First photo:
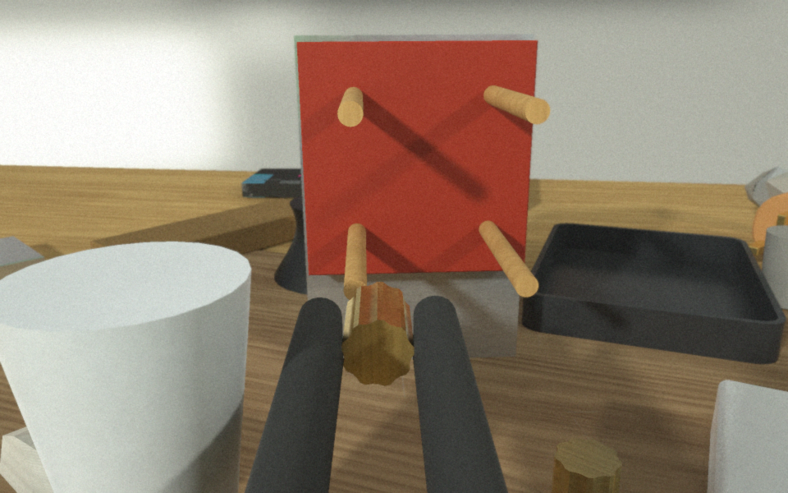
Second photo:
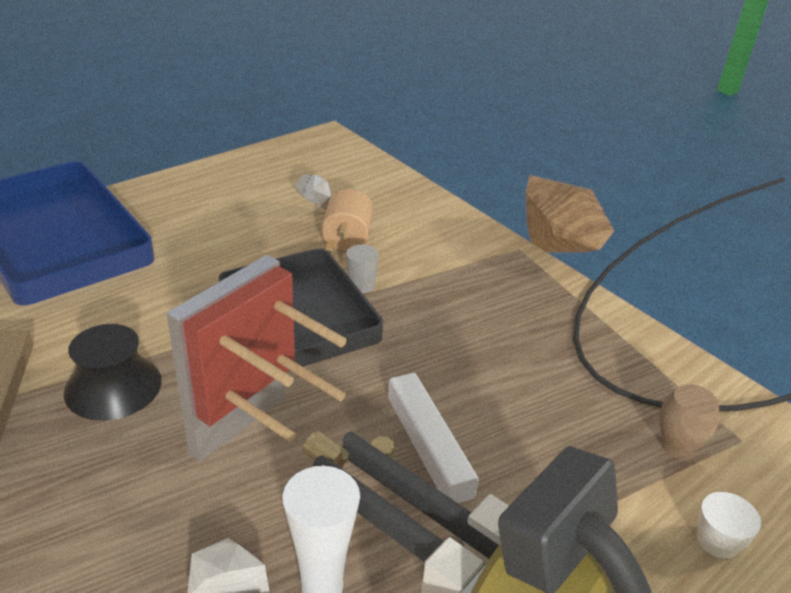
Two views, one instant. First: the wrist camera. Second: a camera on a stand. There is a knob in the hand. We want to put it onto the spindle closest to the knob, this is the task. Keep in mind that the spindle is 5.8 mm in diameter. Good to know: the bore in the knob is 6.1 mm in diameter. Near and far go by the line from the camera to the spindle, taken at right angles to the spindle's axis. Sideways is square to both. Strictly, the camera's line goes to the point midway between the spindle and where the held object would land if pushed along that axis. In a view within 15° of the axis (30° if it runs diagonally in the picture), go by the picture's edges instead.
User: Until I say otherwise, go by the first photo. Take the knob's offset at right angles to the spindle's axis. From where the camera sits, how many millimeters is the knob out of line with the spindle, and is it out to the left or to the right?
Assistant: 5.3 mm, to the right
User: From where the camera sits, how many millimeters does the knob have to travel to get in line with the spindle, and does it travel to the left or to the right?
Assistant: 5.3 mm, to the left
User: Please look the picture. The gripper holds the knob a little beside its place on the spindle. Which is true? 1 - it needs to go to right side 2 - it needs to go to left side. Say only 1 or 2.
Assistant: 2
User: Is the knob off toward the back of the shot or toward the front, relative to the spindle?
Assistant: Toward the back
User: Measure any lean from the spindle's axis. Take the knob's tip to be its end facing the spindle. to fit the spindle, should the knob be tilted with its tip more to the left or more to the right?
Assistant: left
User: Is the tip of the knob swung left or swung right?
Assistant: It's swung right.
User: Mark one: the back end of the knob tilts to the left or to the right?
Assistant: left
